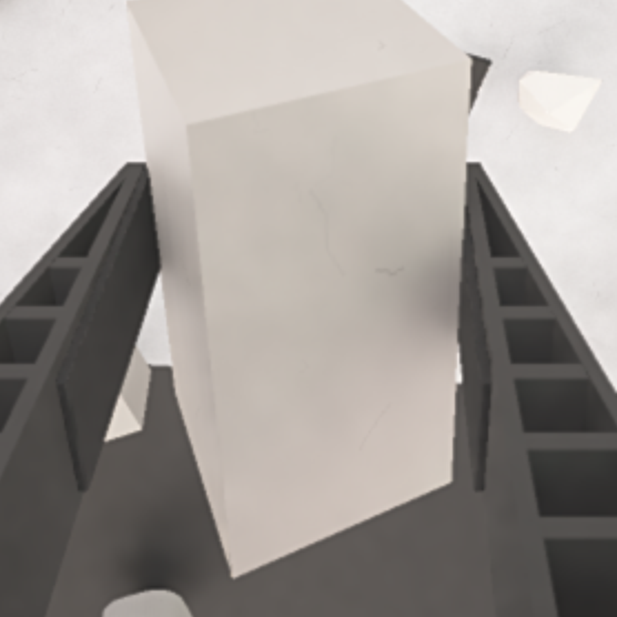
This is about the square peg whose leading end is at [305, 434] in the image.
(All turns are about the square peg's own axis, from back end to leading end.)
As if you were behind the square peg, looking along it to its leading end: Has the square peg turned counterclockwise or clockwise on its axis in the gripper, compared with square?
counterclockwise
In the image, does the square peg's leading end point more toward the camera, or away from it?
away
